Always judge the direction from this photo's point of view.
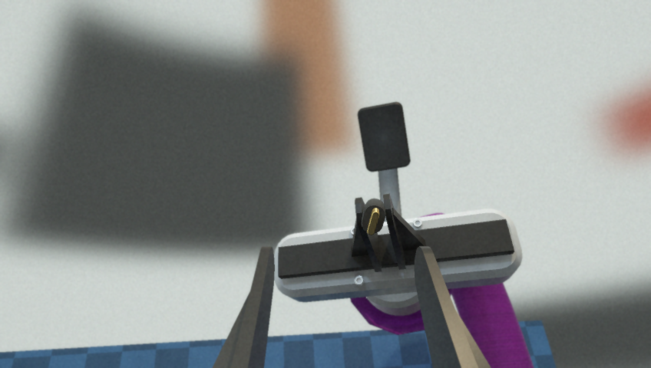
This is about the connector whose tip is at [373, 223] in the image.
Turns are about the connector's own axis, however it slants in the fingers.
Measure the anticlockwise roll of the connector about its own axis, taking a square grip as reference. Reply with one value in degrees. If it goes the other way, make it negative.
-24
